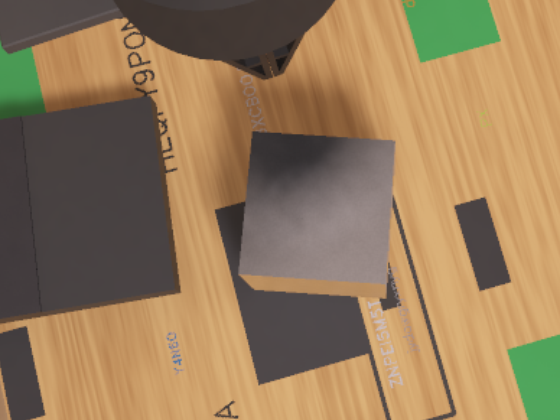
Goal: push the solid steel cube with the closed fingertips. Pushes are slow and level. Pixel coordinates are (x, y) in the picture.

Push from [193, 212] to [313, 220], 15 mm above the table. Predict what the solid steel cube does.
It slides along with almost no turn.
